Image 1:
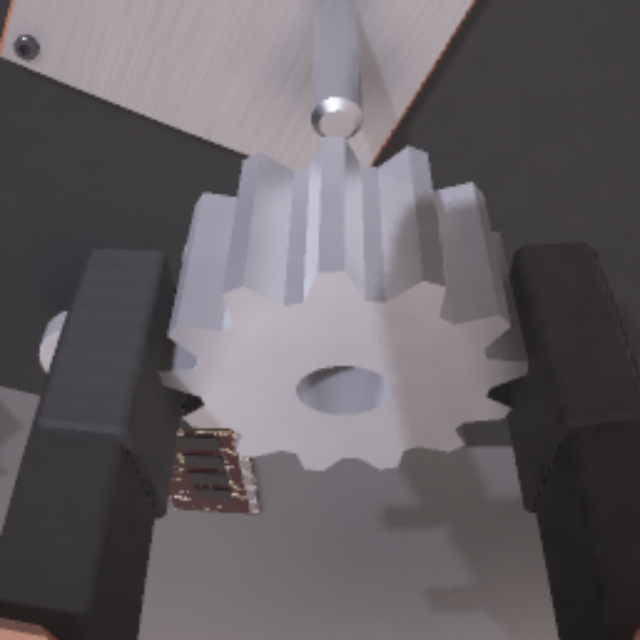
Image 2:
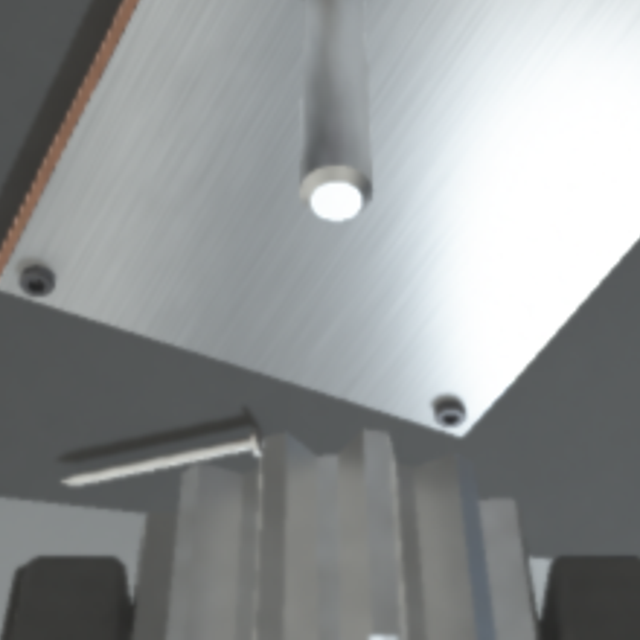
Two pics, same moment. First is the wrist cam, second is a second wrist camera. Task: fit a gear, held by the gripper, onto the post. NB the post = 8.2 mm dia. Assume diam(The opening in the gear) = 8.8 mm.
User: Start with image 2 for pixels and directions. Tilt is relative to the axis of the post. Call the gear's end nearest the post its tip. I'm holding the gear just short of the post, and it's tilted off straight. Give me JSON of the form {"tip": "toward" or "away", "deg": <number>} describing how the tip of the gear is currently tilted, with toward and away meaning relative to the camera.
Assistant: {"tip": "away", "deg": 2}
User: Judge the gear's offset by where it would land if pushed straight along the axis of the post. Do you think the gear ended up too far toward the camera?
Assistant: No
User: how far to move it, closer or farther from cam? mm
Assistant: closer, 7.4 mm
